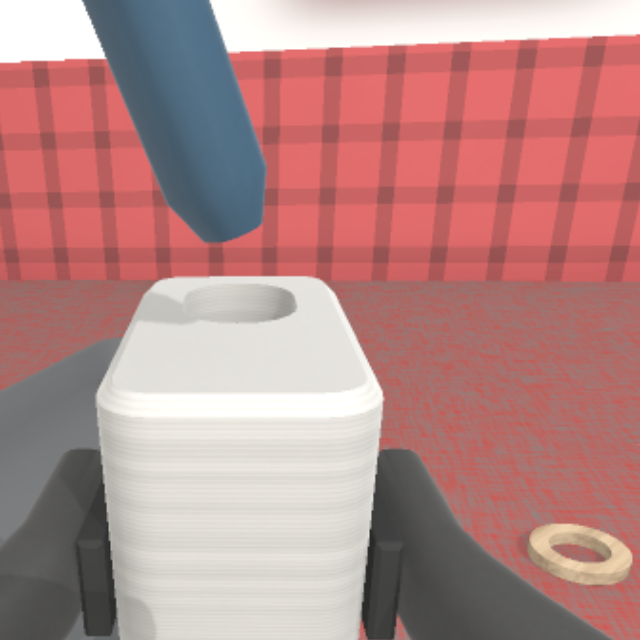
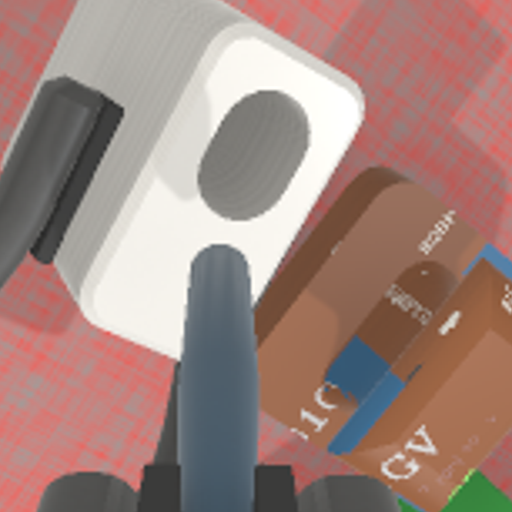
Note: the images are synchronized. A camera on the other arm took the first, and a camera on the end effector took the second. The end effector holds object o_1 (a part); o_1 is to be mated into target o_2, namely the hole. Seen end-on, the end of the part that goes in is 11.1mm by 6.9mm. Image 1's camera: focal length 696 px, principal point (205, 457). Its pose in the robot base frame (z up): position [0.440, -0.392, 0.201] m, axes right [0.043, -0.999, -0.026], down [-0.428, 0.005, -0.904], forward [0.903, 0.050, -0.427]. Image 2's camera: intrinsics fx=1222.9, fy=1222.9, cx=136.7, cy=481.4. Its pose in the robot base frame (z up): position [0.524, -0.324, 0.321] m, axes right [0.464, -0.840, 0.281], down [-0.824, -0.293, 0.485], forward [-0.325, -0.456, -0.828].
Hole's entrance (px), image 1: (239, 301)
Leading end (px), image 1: (232, 232)
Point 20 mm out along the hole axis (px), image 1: (239, 91)
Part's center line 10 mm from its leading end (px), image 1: (185, 109)
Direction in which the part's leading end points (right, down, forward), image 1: [0.38, 0.82, 0.43]
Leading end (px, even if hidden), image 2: (219, 283)
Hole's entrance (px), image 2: (254, 157)
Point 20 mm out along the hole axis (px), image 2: (318, 212)
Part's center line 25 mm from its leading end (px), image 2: (218, 344)
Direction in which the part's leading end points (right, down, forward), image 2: [0.06, -0.39, 0.92]
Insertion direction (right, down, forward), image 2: [-0.27, -0.52, 0.81]
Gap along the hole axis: 9 mm
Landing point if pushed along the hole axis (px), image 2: (194, 253)
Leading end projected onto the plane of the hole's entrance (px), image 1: (232, 340)

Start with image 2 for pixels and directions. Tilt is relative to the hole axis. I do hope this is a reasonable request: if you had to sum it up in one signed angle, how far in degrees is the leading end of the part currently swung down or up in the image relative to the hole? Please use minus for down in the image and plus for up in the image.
-9.0°

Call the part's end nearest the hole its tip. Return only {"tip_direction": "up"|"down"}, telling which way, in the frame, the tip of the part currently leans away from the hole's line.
{"tip_direction": "down"}

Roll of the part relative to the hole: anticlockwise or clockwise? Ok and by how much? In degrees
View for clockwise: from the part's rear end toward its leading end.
Anticlockwise, 28.8°

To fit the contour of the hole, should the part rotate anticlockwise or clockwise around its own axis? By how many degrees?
Clockwise, 28.8°

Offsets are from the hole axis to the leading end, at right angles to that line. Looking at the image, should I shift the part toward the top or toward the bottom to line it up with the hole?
Shift it toward the top of the image.

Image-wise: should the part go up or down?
Up

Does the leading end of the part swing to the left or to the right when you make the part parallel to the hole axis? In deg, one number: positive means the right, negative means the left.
-19.1

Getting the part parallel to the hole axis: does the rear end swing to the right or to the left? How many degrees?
Right, 19.1°

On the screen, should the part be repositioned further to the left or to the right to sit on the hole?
It should be repositioned further to the right.

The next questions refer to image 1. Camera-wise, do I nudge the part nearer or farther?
farther

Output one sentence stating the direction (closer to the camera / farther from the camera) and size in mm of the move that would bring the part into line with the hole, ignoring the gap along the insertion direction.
Move it 14 mm farther from the camera.
